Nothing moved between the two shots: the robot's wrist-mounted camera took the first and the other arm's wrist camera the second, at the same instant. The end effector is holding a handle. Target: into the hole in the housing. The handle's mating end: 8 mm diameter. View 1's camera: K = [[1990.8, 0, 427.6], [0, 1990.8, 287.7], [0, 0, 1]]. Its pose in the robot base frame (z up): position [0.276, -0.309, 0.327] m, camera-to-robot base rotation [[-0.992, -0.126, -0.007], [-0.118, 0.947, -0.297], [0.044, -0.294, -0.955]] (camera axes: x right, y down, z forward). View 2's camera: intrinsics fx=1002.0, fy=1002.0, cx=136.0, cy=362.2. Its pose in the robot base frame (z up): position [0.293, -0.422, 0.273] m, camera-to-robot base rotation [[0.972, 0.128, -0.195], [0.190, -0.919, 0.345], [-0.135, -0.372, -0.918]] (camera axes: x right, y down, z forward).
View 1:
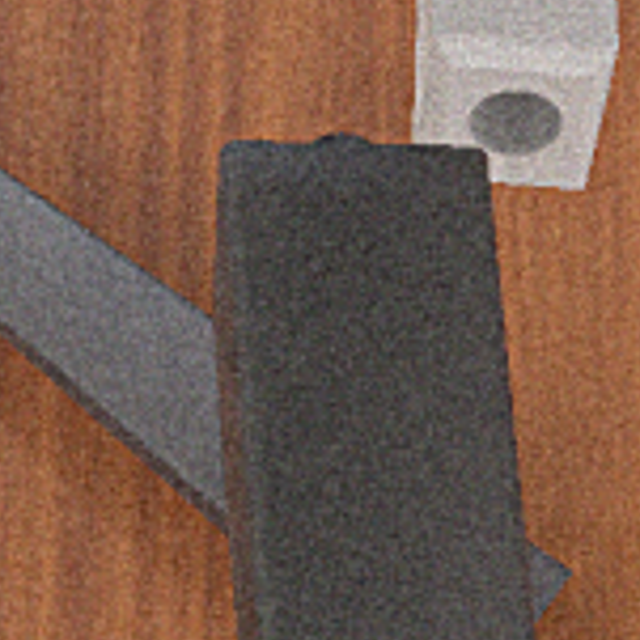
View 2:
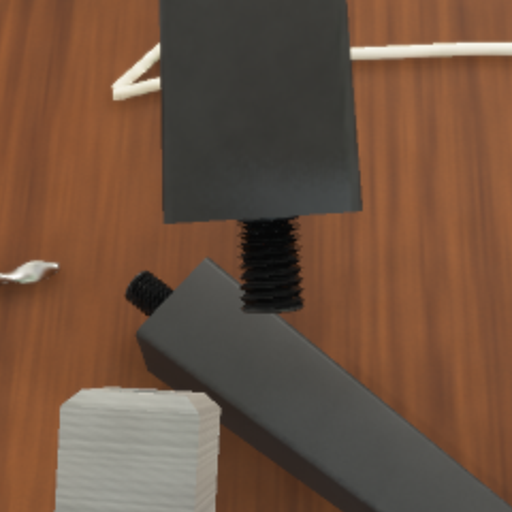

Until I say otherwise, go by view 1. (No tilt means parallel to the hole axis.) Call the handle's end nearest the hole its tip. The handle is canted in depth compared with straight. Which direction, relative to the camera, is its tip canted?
Away from the camera
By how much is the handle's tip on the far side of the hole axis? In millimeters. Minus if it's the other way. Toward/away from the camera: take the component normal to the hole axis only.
-5.6
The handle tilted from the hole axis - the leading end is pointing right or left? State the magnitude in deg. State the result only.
5.8 deg left
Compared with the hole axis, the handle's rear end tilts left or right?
Right
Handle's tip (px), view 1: [339, 165]
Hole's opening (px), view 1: [515, 123]
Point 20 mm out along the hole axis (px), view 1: [517, 287]
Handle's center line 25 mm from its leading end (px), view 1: [356, 354]
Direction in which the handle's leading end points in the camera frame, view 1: [-0.09, -0.65, 0.76]
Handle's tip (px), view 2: [272, 309]
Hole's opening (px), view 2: [143, 391]
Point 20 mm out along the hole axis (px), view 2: [151, 237]
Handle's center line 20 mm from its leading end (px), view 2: [264, 142]
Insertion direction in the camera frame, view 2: [-0.05, 1.00, 0.01]
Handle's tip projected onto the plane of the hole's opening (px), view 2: [267, 400]
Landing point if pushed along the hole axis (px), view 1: [345, 77]
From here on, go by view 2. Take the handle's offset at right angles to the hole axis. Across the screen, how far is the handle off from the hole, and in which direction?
15.7 mm to the right
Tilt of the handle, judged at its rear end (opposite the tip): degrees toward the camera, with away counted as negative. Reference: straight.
10.1°
